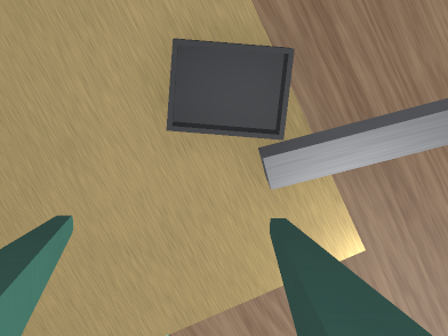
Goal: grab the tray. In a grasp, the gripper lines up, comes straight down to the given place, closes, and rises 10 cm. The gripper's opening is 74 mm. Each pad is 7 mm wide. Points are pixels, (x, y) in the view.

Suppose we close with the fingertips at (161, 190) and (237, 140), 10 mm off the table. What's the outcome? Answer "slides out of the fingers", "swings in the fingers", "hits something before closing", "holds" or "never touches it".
hits something before closing
